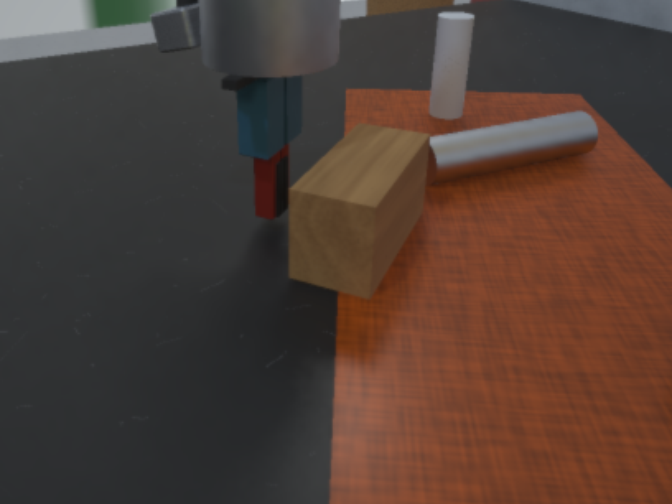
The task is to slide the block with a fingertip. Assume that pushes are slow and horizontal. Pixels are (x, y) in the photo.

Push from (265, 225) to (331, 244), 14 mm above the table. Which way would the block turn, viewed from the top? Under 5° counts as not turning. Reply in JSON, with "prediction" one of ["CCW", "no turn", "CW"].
{"prediction": "CCW"}
